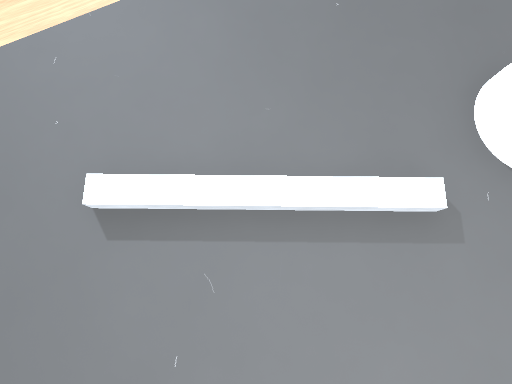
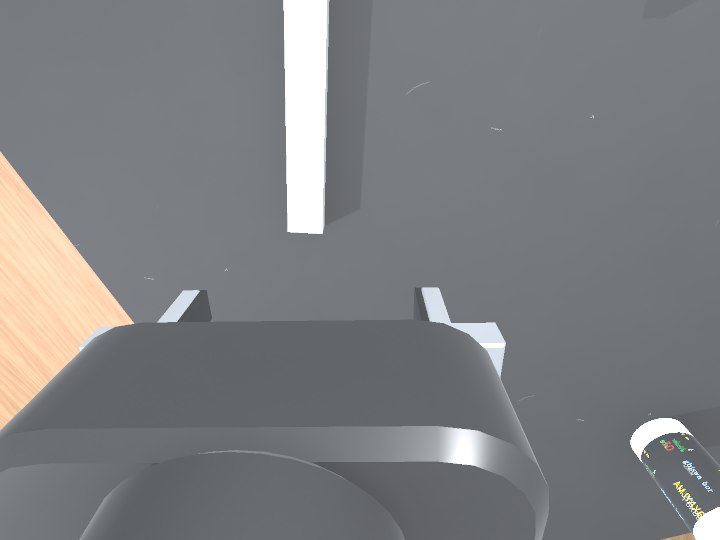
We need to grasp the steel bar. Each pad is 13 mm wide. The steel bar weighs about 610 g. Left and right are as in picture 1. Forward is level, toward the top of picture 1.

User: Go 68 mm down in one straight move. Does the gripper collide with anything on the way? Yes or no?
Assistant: No
